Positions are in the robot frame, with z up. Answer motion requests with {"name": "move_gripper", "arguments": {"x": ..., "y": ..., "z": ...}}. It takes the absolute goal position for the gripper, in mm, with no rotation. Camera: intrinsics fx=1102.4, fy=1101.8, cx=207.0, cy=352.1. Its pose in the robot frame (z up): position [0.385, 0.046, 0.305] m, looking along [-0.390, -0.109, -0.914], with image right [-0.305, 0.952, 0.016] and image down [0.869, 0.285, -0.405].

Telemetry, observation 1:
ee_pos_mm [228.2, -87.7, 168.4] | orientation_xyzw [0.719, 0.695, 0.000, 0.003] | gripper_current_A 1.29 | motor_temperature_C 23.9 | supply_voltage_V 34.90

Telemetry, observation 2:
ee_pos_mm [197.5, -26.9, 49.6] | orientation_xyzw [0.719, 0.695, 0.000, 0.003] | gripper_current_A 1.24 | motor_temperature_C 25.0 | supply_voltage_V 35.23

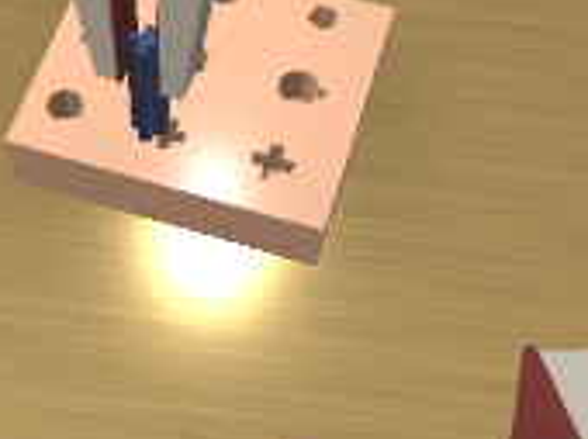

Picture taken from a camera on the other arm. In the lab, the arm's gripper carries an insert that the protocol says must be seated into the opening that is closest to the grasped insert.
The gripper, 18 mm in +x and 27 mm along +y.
{"name": "move_gripper", "arguments": {"x": 215.5, "y": 0.1, "z": 49.6}}

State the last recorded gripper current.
1.24 A

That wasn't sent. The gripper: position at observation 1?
[228.2, -87.7, 168.4]
